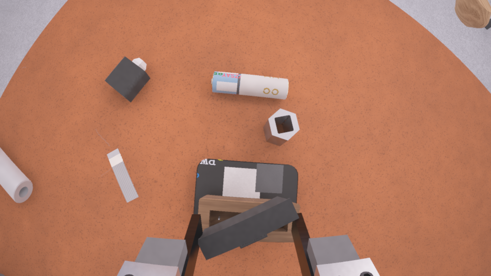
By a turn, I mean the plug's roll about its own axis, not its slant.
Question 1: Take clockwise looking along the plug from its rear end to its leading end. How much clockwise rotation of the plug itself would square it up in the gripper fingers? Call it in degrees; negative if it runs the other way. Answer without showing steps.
24
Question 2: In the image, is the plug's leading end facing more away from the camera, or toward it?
Away
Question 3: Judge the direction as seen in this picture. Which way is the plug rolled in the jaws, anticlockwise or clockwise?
Anticlockwise
